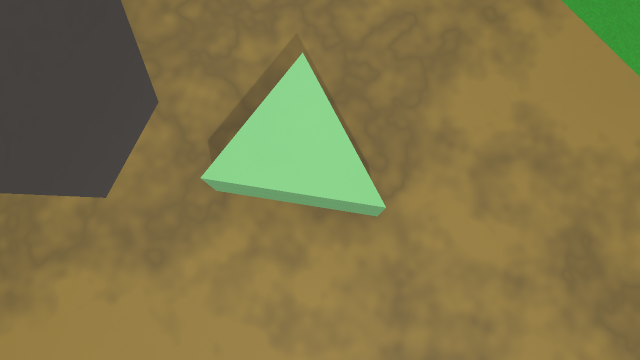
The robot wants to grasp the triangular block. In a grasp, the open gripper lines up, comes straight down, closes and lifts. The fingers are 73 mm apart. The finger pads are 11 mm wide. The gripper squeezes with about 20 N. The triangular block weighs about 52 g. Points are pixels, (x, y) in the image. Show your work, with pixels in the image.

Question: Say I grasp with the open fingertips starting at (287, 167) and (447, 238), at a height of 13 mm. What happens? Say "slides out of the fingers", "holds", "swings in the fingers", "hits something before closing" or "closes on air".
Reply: Way in: a finger hits the triangular block at (275, 169).
Answer: hits something before closing
